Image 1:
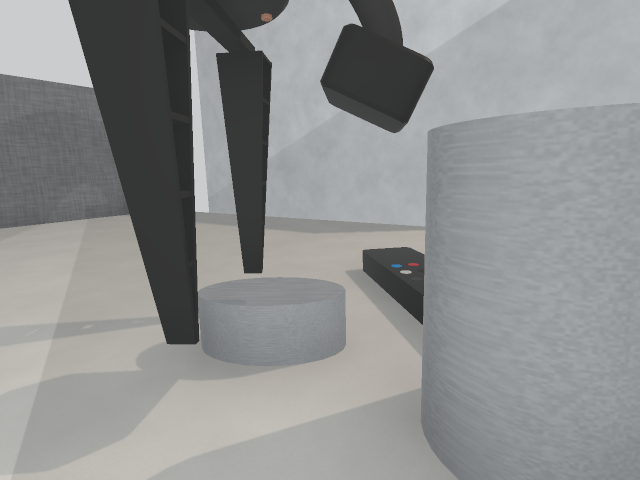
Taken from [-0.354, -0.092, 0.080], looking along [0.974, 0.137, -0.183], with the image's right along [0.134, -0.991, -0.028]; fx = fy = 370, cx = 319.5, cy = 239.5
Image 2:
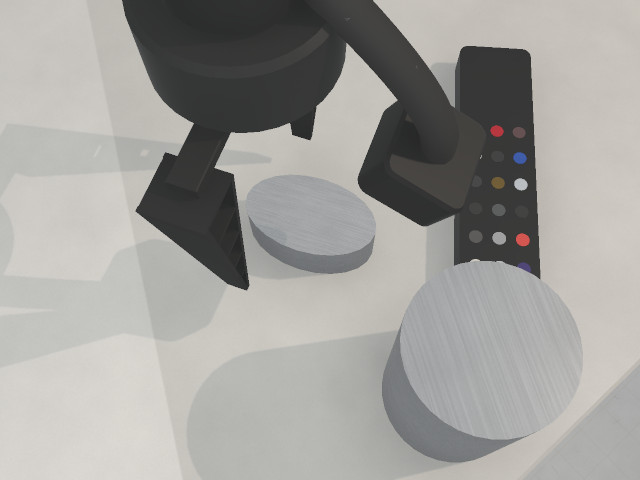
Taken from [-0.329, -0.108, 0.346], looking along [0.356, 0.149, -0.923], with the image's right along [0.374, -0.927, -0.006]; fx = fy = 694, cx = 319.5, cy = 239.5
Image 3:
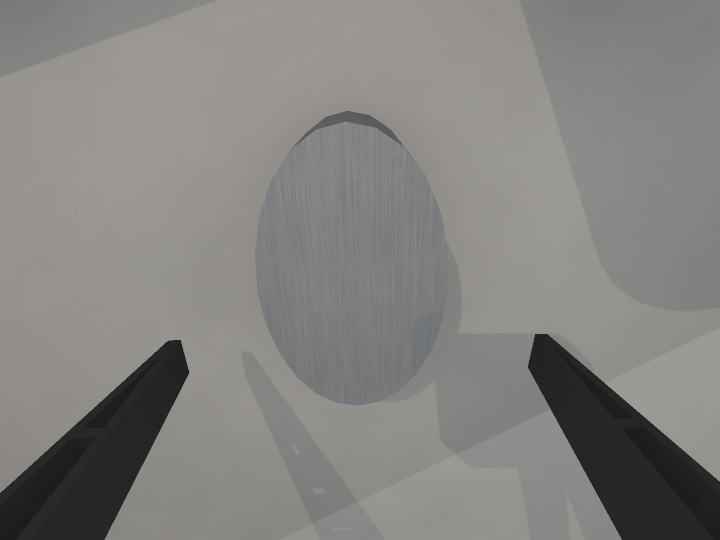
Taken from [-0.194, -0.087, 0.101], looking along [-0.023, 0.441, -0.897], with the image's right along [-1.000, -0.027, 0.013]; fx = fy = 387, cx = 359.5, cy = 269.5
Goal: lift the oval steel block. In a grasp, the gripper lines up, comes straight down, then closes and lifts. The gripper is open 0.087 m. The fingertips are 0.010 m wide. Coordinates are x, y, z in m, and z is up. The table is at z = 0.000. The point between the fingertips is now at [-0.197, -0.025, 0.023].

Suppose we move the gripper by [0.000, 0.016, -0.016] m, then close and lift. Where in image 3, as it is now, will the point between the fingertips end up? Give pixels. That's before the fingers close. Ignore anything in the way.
[357, 361]

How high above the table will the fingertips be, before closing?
0.006 m

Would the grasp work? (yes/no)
no
